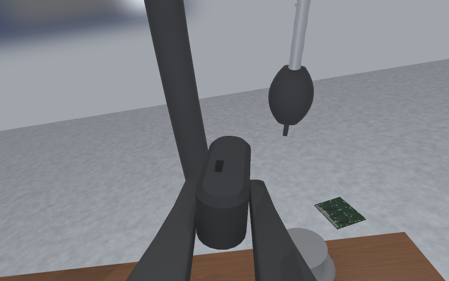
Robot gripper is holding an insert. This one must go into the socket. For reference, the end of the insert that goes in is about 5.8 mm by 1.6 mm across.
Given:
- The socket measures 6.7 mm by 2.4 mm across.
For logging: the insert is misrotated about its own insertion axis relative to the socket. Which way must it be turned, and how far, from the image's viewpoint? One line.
counterclockwise 11 degrees

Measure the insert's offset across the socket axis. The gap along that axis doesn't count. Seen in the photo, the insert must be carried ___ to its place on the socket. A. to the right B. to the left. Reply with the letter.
B

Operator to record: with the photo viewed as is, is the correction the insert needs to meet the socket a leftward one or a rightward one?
Leftward

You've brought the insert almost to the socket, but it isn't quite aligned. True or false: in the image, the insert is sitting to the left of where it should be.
False

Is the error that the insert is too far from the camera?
Yes

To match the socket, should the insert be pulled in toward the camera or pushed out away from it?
Pulled in

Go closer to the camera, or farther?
Closer.
